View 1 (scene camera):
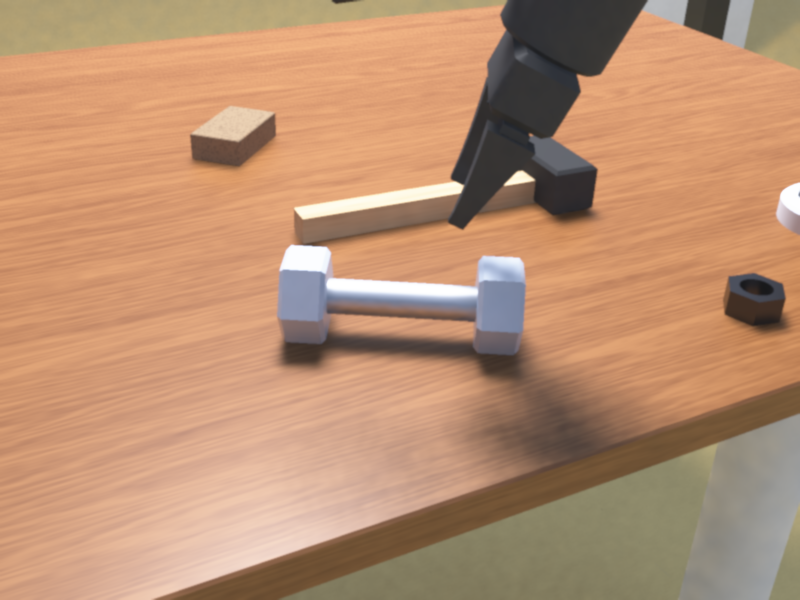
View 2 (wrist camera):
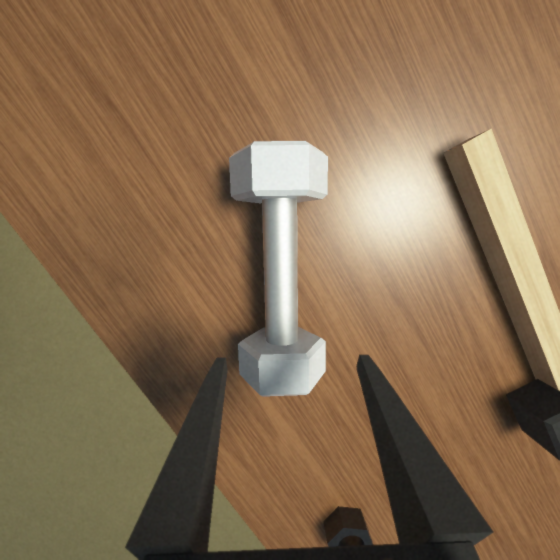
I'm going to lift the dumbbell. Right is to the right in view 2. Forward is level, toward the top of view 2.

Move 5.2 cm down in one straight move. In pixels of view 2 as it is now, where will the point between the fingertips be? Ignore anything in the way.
[286, 325]

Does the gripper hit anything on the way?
No.
